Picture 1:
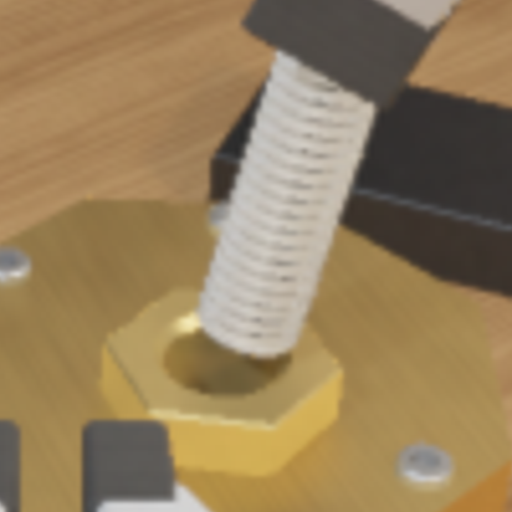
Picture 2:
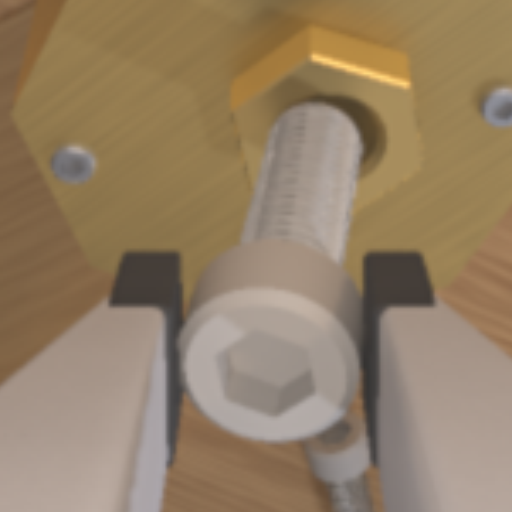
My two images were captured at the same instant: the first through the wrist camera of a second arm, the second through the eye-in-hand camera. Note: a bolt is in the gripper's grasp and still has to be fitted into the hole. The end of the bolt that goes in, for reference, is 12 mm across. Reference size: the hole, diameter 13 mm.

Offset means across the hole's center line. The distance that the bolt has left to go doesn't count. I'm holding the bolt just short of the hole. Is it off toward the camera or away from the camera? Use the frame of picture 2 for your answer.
It's off toward the camera.
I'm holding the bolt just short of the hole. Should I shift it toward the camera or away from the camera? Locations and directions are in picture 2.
I should shift it away from the camera.
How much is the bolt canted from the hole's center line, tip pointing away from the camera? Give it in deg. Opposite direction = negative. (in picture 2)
+10
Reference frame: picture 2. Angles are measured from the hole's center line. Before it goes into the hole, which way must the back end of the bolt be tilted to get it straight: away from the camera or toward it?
The back end must be tilted 10° away from the camera.
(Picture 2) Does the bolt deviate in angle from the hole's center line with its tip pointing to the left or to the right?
right
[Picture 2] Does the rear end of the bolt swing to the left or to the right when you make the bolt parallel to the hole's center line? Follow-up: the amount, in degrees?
7° right
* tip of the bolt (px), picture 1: [246, 326]
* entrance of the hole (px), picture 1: [222, 353]
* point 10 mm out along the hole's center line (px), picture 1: [228, 281]
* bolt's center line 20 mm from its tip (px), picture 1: [295, 174]
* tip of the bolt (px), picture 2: [315, 143]
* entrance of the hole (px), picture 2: [328, 141]
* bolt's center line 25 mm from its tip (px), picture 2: [293, 244]
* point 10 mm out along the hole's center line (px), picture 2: [331, 189]
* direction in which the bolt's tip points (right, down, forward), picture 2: [0.12, -0.47, 0.87]
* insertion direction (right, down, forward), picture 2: [0.00, -0.61, 0.79]
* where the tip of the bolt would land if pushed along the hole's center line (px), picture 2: [314, 128]
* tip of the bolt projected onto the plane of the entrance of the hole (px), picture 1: [244, 348]
